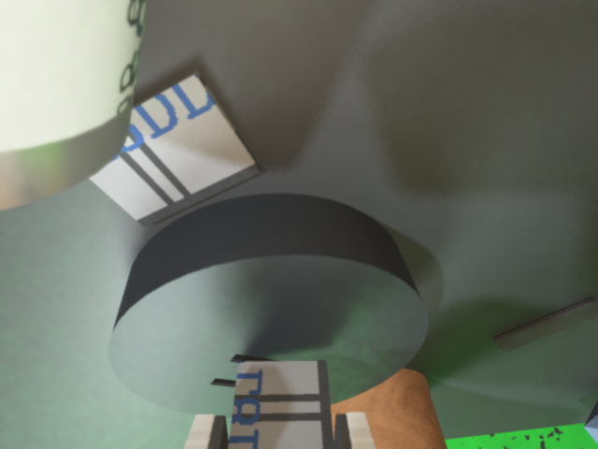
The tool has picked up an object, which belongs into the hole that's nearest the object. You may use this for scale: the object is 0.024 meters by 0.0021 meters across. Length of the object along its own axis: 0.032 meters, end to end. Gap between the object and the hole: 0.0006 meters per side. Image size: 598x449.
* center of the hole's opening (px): (275, 364)
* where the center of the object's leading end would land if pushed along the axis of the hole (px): (282, 357)

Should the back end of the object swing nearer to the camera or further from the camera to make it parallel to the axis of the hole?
further

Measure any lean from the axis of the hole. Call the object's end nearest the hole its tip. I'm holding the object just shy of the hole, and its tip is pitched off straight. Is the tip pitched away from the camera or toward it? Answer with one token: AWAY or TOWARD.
AWAY

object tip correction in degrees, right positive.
-6
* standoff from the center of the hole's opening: 1 mm
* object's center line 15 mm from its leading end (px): (281, 420)
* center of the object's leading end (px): (282, 362)

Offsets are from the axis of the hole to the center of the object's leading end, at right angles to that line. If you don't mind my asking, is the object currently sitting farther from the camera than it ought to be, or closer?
closer

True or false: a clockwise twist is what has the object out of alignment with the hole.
False

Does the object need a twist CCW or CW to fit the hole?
It needs a 30° twist CW.
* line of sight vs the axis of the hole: 64°
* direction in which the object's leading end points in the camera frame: [-0.01, -0.61, 0.79]
